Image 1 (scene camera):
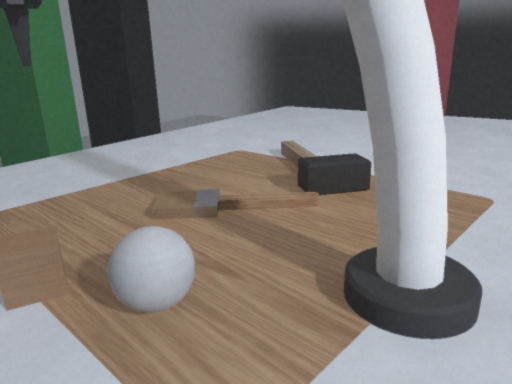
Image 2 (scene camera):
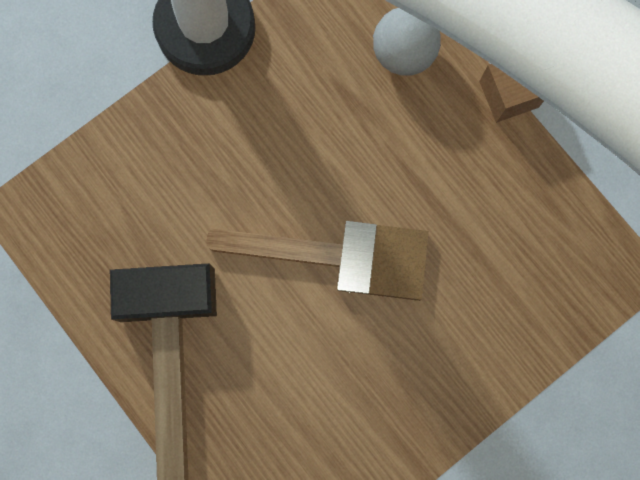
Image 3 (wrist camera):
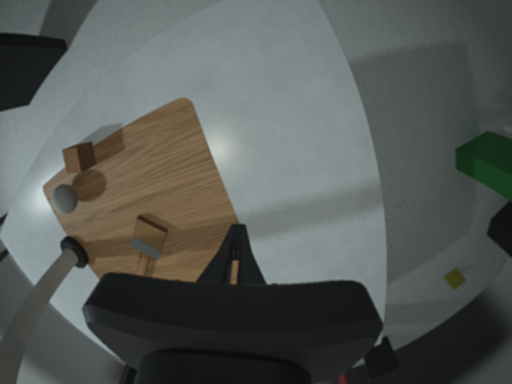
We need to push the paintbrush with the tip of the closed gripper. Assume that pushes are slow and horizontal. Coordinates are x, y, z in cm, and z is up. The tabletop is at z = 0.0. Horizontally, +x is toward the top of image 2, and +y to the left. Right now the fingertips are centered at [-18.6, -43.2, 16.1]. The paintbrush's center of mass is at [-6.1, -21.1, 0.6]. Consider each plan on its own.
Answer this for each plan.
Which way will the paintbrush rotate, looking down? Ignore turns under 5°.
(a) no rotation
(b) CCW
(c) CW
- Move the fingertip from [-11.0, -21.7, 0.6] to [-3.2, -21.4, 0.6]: b
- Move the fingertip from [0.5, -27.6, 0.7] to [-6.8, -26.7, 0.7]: c
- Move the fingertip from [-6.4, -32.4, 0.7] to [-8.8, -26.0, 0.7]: c
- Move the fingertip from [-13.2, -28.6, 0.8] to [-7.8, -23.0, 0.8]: b
